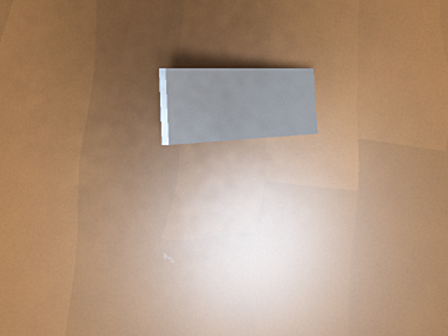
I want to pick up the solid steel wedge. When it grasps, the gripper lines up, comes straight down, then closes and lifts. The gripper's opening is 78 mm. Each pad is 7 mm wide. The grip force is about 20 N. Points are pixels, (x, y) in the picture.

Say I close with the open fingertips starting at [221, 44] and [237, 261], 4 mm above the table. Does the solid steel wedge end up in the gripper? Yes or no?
Yes
